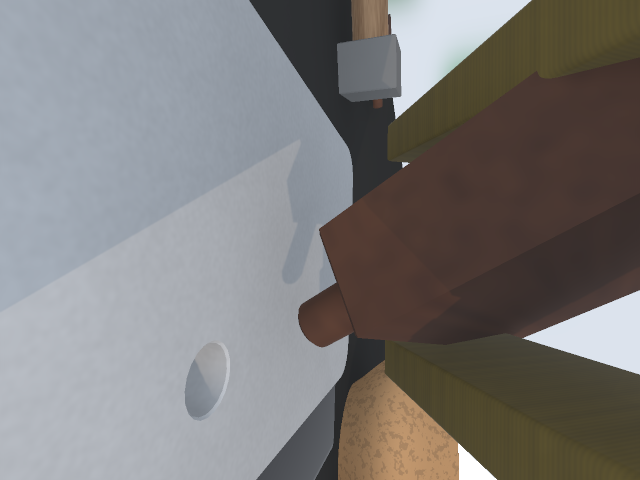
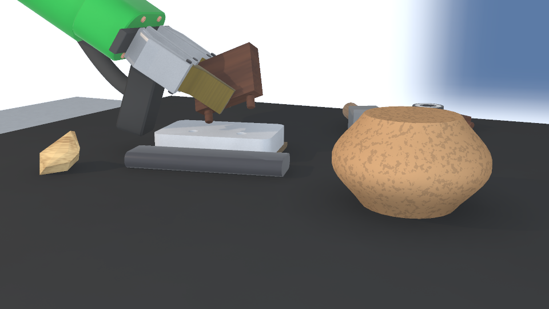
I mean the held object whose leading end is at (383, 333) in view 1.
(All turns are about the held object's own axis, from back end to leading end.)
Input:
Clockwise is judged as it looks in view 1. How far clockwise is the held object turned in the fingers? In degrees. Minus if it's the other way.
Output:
15

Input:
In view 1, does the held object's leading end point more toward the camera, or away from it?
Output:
away
